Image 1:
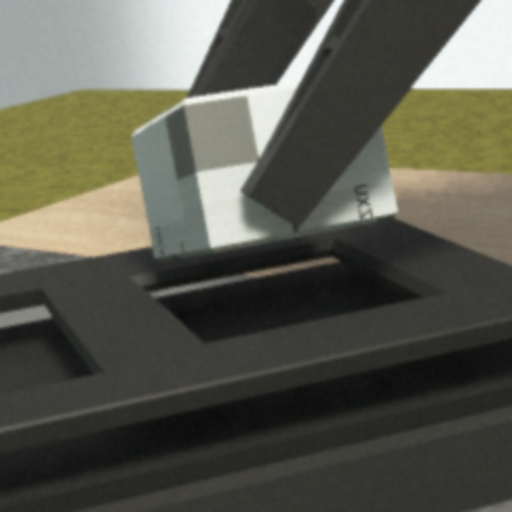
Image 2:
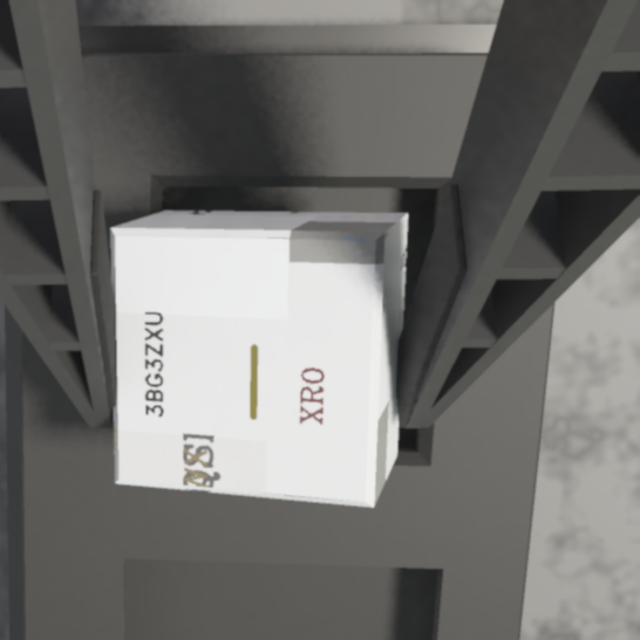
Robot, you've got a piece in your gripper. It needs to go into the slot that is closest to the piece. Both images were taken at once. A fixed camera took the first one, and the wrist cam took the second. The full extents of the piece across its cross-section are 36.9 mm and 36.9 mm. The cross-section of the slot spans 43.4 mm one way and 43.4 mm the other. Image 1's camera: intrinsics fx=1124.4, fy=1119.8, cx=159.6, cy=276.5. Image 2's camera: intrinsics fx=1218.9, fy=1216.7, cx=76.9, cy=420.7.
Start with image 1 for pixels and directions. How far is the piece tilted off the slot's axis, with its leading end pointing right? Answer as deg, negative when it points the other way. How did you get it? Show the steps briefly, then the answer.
Leading end at (270, 241)
20 mm back along its center line: (251, 141)
If it were straight, that would be at (261, 141)
The difference has a component of 10.6 px left
At about 5.21 px/mm, that's 10.6 / 5.21 = 2.0 mm
Its rear end leans asin(2.0 / 20) = 6° that way, so its leading end points right
Answer: 6
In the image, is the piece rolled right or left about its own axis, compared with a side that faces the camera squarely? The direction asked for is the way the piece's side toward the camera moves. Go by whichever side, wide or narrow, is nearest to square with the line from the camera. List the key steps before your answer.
Across its leading end, its midline runs from (186, 257) to (350, 226)
Square to the camera, that would run from (182, 258) to (359, 224)
So it's rolled about 22° right
Answer: right
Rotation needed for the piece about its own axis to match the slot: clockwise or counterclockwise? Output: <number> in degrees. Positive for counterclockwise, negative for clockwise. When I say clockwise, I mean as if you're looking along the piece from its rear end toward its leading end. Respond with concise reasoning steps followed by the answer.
Across its leading end, its midline runs from (186, 257) to (350, 226)
Matched to the slot, that would run from (185, 257) to (351, 226)
So it's rolled about 2° counterclockwise
Answer: -2
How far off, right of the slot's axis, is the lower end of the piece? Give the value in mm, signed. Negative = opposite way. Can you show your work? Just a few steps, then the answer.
Leading end at (270, 241), slot at (276, 284)
Gap along the axis ≈ 8.1 mm
Pushed straight in, it lands at (273, 280)
Its miss has a component of 3.0 px left
Scale that way ≈ 5.12 px/mm
Offset = 3.0 / 5.12 = 0.6 mm
Answer: -0.6
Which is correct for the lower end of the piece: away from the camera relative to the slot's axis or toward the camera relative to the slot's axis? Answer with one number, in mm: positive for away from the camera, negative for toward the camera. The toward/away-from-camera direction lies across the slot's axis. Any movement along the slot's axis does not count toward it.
2.6
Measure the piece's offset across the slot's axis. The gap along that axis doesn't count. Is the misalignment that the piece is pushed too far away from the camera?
Yes
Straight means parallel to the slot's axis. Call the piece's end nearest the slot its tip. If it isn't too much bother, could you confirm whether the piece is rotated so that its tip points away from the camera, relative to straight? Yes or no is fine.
No
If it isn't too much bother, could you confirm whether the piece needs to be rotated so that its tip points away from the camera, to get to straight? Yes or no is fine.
Yes
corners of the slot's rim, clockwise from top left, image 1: (140, 277), (330, 241), (432, 292), (208, 338)
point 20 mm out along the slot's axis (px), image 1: (268, 184)
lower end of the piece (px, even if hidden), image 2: (281, 330)
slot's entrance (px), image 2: (293, 324)
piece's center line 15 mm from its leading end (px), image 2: (259, 349)
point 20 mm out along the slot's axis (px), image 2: (305, 349)
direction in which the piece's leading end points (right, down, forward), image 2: [0.36, -0.25, 0.90]
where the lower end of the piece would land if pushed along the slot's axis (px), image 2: (277, 321)
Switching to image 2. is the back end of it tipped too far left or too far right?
left
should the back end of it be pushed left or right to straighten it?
right
